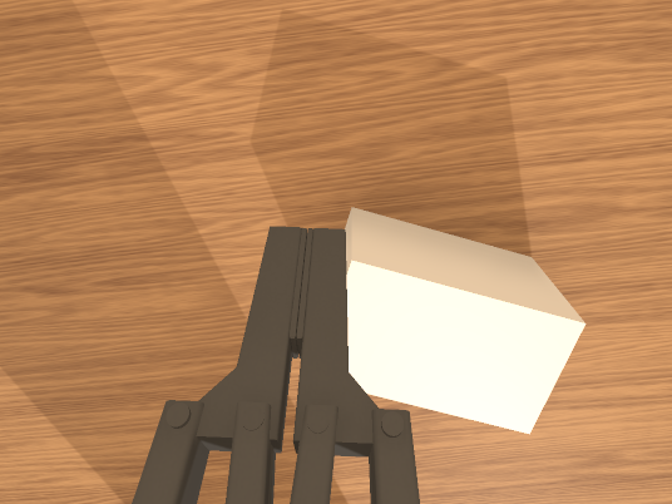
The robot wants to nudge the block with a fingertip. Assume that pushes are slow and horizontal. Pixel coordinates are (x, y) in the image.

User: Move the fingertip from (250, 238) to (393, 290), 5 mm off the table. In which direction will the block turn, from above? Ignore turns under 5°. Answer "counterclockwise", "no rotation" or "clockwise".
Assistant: counterclockwise
